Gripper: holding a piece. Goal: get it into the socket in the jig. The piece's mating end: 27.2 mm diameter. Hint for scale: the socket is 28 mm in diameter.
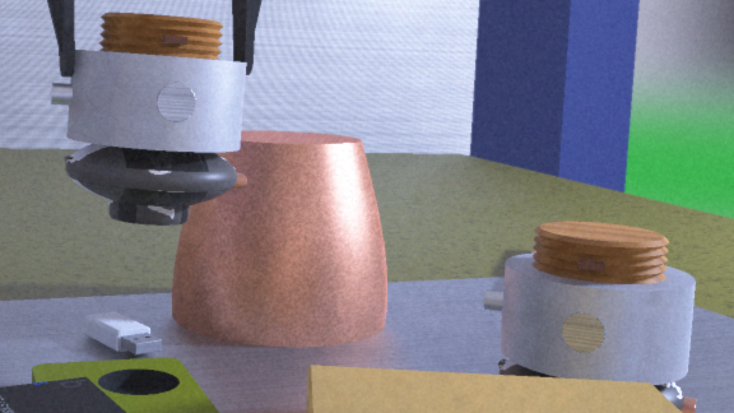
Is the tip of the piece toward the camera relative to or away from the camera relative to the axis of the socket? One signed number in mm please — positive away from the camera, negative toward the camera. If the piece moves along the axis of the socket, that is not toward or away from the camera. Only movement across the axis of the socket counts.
+2.0

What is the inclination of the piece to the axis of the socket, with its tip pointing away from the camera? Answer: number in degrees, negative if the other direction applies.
-1

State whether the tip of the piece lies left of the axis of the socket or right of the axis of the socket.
right

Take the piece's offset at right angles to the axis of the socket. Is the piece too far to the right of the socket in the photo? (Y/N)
Y

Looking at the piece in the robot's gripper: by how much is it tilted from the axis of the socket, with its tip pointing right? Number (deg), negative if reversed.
-2

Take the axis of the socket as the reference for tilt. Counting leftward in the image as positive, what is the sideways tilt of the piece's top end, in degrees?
-2°
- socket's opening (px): [138, 381]
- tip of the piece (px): [148, 218]
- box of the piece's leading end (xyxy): [110, 212, 186, 225]
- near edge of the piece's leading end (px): [148, 224]
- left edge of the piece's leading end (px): [110, 216]
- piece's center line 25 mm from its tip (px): [153, 145]
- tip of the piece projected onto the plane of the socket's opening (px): [144, 379]
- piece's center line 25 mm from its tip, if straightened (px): [150, 145]
